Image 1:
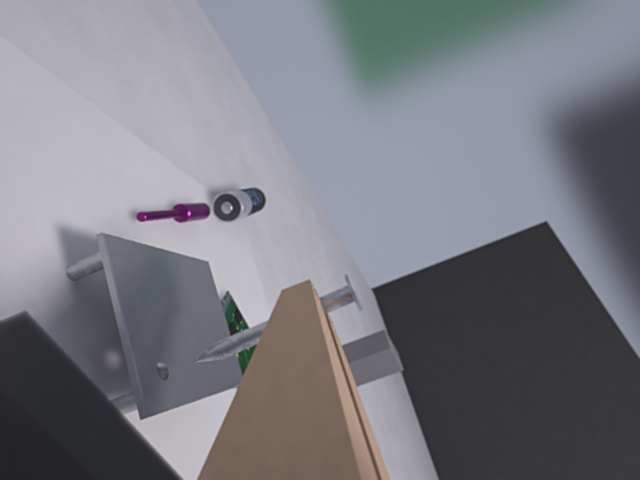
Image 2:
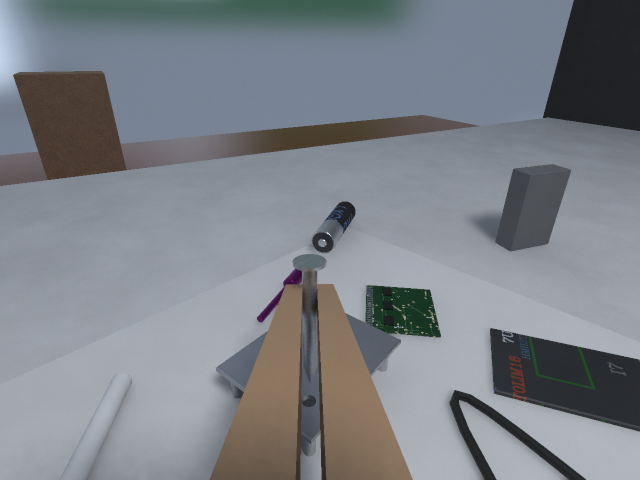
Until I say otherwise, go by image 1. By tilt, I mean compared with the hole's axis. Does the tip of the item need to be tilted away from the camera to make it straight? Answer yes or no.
yes

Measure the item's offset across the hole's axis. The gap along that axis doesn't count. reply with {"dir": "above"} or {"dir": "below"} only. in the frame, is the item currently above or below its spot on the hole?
{"dir": "below"}

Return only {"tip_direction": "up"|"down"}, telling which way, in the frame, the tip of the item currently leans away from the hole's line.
{"tip_direction": "down"}
